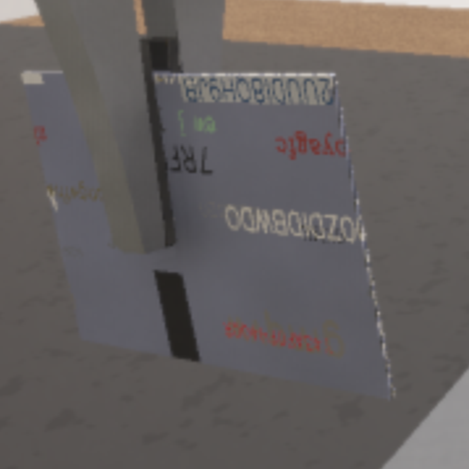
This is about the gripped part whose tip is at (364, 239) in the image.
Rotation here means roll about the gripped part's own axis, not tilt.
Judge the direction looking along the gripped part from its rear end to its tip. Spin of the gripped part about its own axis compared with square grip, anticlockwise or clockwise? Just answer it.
Clockwise
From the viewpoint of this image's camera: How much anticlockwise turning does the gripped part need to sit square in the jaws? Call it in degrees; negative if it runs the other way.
-5
